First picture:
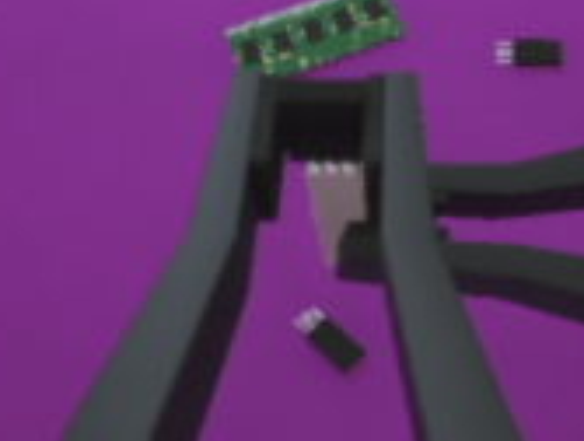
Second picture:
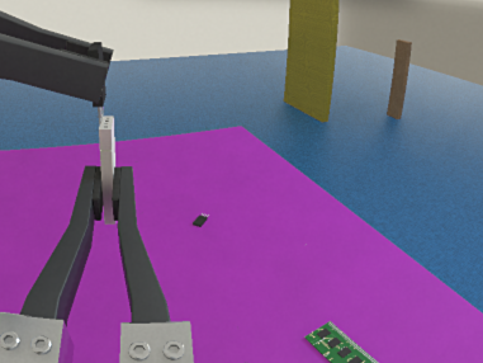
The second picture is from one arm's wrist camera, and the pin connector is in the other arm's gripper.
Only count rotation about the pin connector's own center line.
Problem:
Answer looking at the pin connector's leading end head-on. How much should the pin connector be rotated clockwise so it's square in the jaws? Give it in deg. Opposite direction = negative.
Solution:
0
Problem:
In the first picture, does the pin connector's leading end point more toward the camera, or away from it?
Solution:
away
